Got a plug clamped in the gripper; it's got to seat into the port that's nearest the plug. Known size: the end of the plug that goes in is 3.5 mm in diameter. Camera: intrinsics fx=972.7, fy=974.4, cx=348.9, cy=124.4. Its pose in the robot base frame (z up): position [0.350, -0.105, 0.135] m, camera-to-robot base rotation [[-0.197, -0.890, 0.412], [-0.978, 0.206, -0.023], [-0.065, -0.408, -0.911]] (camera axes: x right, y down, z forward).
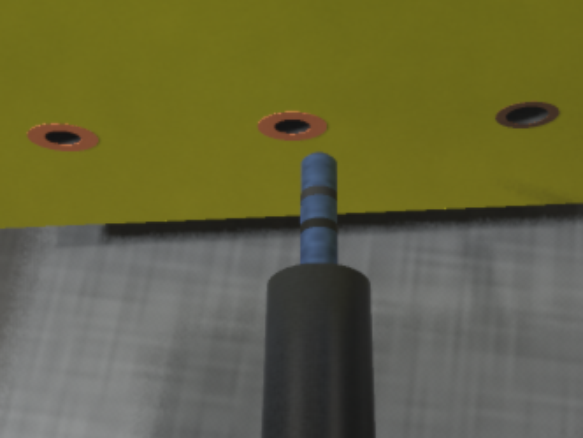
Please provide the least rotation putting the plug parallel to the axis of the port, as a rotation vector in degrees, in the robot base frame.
[-2, -12, 0]

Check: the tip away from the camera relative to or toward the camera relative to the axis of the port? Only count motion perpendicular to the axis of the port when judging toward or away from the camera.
toward

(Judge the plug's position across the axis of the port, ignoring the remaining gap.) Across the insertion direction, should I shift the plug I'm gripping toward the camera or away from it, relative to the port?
I should shift it away from the camera.

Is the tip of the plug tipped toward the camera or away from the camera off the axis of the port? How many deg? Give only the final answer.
12.3° away

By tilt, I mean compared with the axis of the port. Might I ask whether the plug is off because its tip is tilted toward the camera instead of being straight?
No

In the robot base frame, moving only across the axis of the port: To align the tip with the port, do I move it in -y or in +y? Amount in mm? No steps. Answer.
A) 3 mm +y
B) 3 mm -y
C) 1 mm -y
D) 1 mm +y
A

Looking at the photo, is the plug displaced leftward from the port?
No

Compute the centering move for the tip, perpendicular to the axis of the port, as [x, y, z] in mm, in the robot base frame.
[0.5, 3.0, -3.4]

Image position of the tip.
(319, 159)

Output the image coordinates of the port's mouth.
(292, 126)

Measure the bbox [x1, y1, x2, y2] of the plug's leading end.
[306, 152, 331, 166]

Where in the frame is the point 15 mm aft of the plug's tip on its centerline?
(318, 297)

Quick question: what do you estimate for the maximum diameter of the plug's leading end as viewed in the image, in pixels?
25

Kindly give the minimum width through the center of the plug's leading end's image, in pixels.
14

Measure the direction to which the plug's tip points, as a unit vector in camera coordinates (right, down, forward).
[-0.02, -0.80, 0.59]

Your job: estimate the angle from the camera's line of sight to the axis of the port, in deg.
65.9

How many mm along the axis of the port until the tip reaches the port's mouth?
5 mm

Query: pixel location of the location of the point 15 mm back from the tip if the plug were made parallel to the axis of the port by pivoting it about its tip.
(320, 309)

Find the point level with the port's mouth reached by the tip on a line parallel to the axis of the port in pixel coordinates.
(318, 111)
